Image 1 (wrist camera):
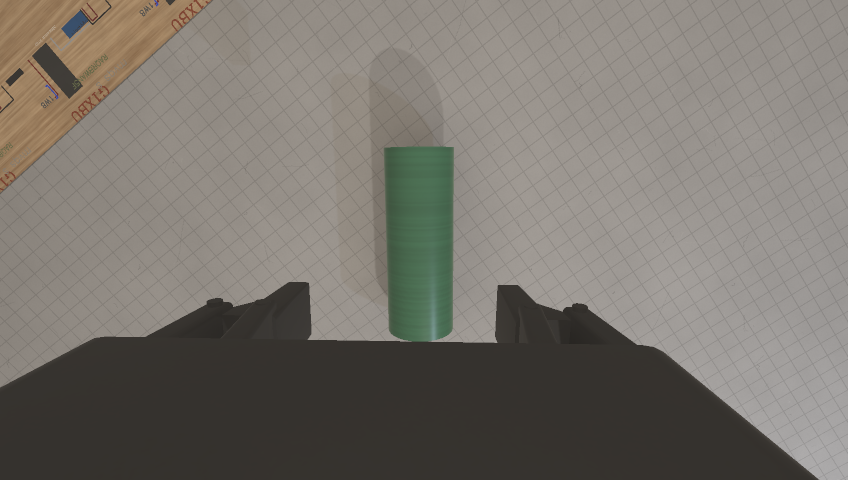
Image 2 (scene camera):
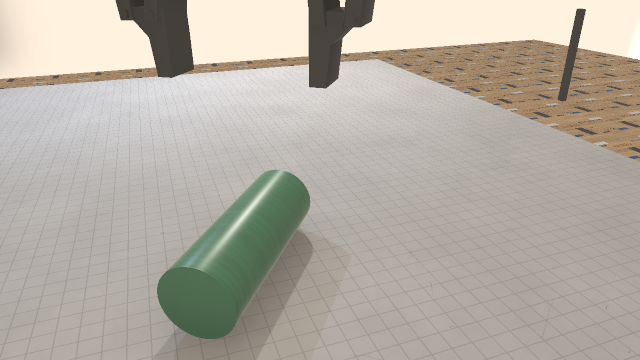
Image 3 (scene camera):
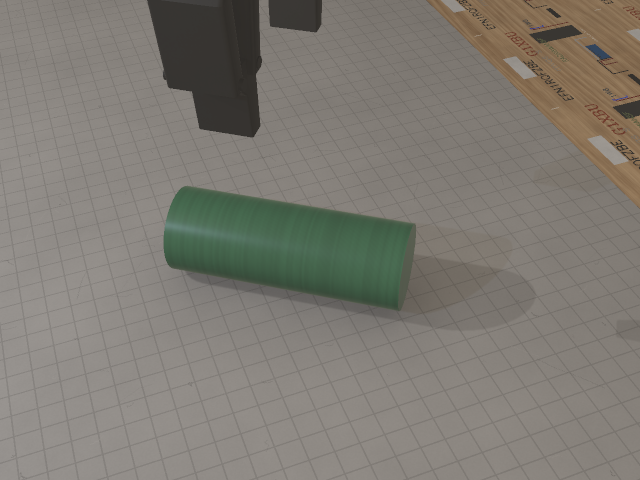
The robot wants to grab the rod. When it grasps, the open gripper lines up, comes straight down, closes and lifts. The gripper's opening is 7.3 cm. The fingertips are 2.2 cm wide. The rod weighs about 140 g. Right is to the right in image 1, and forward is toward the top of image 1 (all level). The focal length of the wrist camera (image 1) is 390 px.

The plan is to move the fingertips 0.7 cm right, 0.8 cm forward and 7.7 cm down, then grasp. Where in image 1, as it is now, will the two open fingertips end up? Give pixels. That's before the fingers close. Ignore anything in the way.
(360, 245) and (486, 247)

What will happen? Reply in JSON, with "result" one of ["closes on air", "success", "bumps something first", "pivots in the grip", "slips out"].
{"result": "slips out"}

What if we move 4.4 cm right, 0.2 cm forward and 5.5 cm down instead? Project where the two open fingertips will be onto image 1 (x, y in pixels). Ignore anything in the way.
(424, 266) and (563, 268)

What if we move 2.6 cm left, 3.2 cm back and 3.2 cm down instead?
(281, 345) and (430, 348)

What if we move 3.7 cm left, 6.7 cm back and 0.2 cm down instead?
(235, 450) and (403, 453)

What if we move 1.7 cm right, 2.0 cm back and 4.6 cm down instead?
(372, 311) and (513, 313)

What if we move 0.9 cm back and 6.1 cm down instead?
(344, 282) and (477, 284)

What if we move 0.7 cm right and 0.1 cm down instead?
(329, 308) and (514, 310)

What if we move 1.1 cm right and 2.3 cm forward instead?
(334, 252) and (526, 254)

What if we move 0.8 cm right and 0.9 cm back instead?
(330, 329) and (514, 332)
